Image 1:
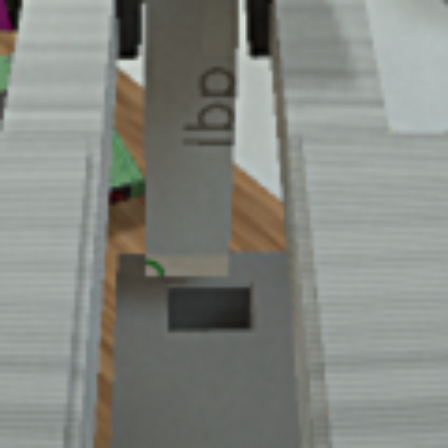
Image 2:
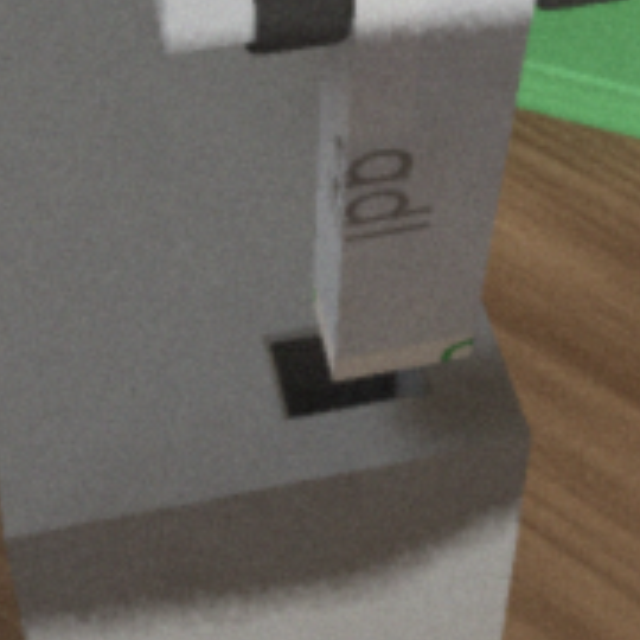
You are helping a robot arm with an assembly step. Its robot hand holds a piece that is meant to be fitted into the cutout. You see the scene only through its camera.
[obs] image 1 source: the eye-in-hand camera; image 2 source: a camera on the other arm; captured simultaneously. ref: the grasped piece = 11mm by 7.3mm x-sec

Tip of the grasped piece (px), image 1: (187, 259)
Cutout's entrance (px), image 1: (209, 306)
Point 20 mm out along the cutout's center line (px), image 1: (209, 207)
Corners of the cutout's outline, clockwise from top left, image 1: (167, 286), (249, 284), (252, 327), (167, 328)
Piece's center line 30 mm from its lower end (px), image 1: (190, 69)
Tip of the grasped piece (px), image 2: (390, 327)
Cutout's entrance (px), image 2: (346, 364)
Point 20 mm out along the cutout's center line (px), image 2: (351, 207)
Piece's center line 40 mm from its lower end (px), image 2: (422, 27)
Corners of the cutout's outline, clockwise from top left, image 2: (269, 339), (400, 315), (425, 389), (289, 415)
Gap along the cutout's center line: 7.3 mm
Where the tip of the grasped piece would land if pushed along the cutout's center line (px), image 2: (387, 381)
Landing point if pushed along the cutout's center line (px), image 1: (187, 293)

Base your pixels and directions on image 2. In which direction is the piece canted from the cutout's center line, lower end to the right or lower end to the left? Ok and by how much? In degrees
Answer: Left, 1°

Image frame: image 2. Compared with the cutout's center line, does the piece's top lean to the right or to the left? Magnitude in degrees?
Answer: Right, 1°

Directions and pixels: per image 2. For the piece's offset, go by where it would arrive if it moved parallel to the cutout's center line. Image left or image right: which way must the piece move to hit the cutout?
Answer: Image left

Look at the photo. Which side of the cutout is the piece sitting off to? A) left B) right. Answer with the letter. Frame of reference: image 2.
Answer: B

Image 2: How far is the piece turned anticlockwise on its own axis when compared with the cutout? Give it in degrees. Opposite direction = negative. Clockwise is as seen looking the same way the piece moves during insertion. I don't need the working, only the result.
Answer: -1

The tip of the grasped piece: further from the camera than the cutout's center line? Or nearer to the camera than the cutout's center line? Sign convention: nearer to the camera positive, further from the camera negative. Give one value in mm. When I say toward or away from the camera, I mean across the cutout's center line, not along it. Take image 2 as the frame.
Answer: 1.4

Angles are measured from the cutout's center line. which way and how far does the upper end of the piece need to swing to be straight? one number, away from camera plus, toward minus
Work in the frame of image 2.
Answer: +9°

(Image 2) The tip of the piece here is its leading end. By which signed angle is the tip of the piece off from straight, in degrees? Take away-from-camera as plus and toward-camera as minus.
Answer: +9°

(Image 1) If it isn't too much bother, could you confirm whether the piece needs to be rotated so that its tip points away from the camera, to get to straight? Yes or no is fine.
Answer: Yes

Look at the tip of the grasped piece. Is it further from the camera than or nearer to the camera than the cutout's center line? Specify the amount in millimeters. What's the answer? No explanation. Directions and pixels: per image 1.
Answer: Further, 2.3 mm

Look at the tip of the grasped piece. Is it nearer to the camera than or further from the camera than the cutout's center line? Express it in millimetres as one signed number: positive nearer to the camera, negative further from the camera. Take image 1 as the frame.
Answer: -2.3

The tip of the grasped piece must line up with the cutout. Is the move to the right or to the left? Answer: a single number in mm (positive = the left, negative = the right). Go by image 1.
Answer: -2.9
